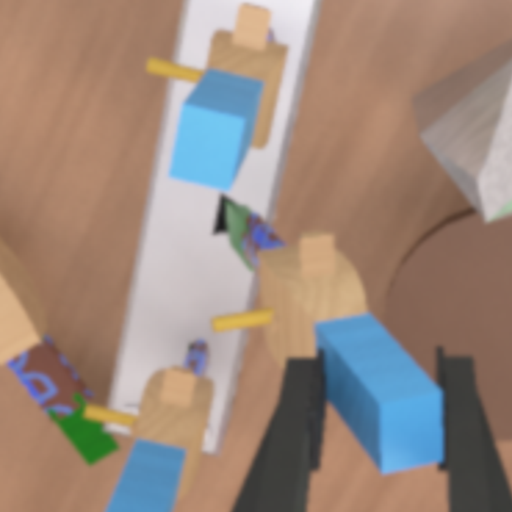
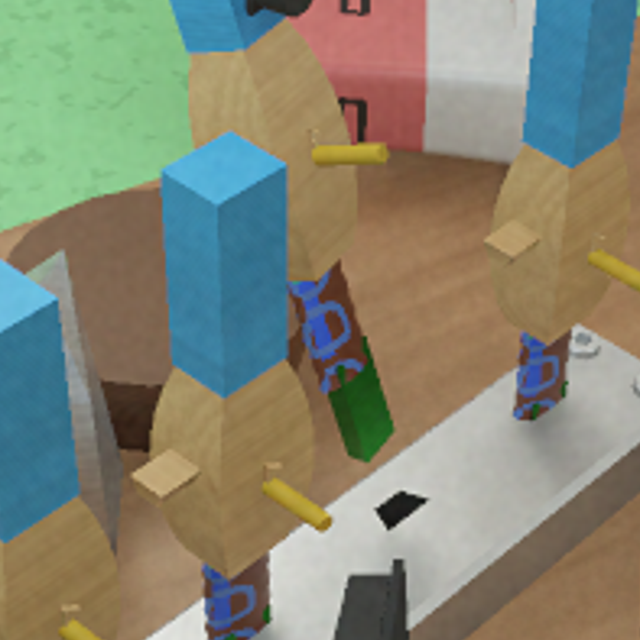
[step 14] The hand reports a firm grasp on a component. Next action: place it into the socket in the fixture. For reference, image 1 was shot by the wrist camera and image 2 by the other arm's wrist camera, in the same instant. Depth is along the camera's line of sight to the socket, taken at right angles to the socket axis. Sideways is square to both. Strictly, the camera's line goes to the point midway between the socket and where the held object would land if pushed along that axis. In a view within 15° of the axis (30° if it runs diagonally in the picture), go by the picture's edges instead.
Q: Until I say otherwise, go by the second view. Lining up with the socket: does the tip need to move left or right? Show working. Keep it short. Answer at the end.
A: Tip at [369, 447], socket at [398, 507]
Gap along the axis ≈ 12.8 mm
Pushed straight in, it lands at [366, 510]
Its miss has a component of 31.3 px left
Scale that way ≈ 6.91 px/mm
Offset = 31.3 / 6.91 = 4.5 mm
Answer: Right

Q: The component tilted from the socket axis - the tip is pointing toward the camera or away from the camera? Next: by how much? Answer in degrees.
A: Toward, 13°

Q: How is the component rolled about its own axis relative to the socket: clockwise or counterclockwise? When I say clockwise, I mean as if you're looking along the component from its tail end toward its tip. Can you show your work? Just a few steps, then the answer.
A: Across its tip, its midline runs from [356, 446] to [381, 447]
Matched to the socket, that would run from [359, 444] to [379, 450]
So it's rolled about 16° counterclockwise
Answer: Counterclockwise

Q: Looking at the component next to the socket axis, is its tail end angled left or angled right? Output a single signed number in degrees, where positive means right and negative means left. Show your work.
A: Tip at [369, 447]
50 mm back along its center line: [264, 117]
If it were straight, that would be at [380, 151]
The difference has a component of 120.7 px left
At about 8.11 px/mm, that's 120.7 / 8.11 = 14.9 mm
Its tail end leans asin(14.9 / 50) = 17° that way, so its tip points right
Answer: -17

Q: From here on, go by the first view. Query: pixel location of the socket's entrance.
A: [227, 216]

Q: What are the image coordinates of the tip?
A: [237, 220]

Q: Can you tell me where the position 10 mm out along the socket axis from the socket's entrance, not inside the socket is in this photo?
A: [221, 230]

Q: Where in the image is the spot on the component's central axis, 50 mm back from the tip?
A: [320, 321]

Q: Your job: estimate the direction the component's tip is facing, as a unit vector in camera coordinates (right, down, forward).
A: [-0.34, -0.39, 0.85]

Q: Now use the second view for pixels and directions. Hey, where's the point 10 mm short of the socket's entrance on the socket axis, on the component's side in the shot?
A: [401, 458]

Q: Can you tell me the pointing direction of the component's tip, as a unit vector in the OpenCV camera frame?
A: [0.23, 0.81, 0.54]

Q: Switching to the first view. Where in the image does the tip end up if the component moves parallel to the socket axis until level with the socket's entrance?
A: [245, 202]

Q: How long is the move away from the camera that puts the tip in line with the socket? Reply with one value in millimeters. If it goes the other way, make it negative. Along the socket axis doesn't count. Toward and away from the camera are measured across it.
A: 4.1

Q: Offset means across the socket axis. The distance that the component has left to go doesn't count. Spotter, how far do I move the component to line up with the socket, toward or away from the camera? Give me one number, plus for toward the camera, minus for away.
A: -4.1 mm
